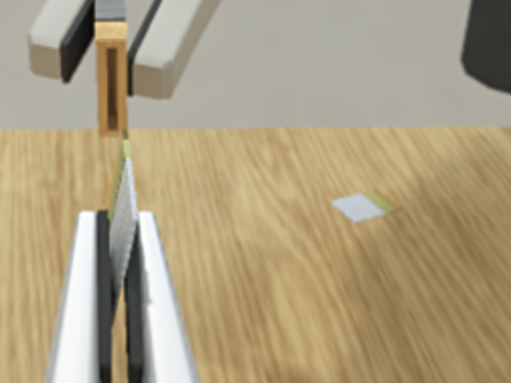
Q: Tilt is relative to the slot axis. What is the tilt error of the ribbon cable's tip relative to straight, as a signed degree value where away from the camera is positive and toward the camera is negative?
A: +18°
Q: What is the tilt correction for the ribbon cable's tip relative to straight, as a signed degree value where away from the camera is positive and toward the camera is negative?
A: -18°
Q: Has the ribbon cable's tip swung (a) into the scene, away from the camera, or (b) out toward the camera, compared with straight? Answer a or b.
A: a
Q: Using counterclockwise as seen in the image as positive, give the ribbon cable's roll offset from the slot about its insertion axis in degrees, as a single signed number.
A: -12
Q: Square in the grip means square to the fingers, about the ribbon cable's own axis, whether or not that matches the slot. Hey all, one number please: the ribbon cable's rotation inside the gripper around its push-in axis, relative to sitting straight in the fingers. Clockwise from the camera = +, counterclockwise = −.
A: 10°
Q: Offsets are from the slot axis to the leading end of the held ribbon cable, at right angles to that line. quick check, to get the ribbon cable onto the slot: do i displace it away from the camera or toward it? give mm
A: away from the camera, 1.4 mm
